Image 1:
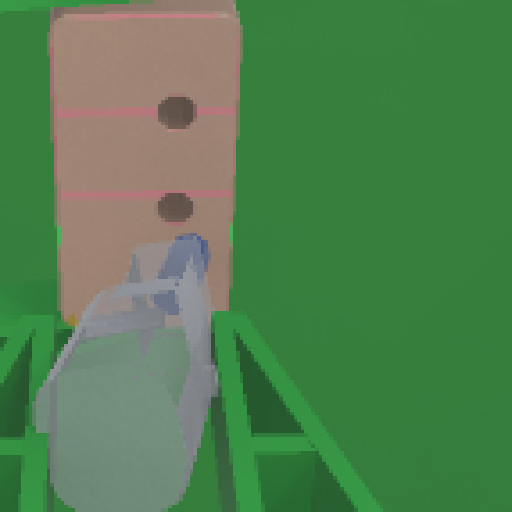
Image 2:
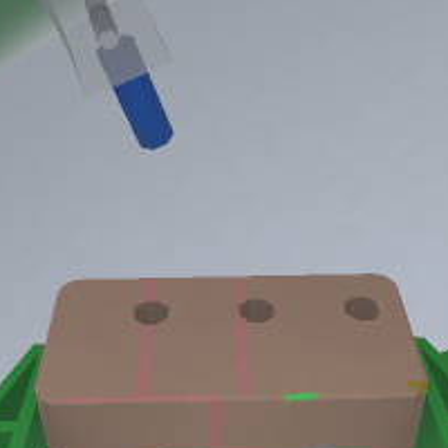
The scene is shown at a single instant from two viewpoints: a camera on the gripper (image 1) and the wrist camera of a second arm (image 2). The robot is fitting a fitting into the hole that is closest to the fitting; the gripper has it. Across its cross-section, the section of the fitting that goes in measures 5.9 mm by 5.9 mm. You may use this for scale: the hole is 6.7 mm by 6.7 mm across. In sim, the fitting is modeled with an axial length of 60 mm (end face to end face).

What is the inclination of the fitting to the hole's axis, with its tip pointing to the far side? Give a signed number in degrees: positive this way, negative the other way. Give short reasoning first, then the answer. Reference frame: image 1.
Tip at [190, 251]
50 mm back along its center line: [129, 399]
If it were straight, that would be at [218, 499]
The difference has a component of 90.8 px to the near side
At about 6.38 px/mm, that's 90.8 / 6.38 = 14.2 mm
Its tail end leans asin(14.2 / 50) = 16° that way, so its tip points to the far side
Final answer: 16

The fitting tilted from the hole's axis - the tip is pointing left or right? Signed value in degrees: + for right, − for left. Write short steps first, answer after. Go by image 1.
Tip at [190, 251]
50 mm back along its center line: [129, 399]
If it were straight, that would be at [218, 499]
The difference has a component of 75.8 px left
At about 8.67 px/mm, that's 75.8 / 8.67 = 8.7 mm
Its tail end leans asin(8.7 / 50) = 10° that way, so its tip points right
Final answer: 10

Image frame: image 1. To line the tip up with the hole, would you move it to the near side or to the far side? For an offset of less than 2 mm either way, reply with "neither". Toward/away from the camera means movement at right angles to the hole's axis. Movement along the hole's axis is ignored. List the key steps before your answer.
Image 1: tip at [190, 251], hole at [176, 113]
Image 2: tip at [156, 137], hole at [151, 311]
Let g be the gap along the axis, d the offset away from image 1's camera, and s the offset to the right in image 1
s ≈ -0.4 mm
In image 1 it looks 21.3 mm out along the axis: 0.48 g + 0.87 d = 21.3
In image 2 it looks 28.2 mm out along the axis: 0.75 g + 0.66 s = 28.2
Solving: g = 38.0 mm, d = 3.5 mm
Final answer: Near side

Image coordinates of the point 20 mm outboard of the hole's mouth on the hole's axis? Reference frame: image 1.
[183, 171]

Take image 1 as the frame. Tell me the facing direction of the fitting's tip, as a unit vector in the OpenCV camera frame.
[0.22, -0.25, 0.94]

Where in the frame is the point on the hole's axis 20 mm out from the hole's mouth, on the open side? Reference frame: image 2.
[143, 227]

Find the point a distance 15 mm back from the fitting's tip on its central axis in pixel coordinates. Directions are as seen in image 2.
[122, 63]

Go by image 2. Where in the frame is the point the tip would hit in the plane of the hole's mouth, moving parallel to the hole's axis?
[168, 311]

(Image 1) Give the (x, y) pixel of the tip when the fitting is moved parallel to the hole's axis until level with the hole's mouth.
[176, 129]

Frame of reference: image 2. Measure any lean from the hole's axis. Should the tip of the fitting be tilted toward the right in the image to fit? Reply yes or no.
no

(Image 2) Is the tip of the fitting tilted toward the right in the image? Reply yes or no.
yes
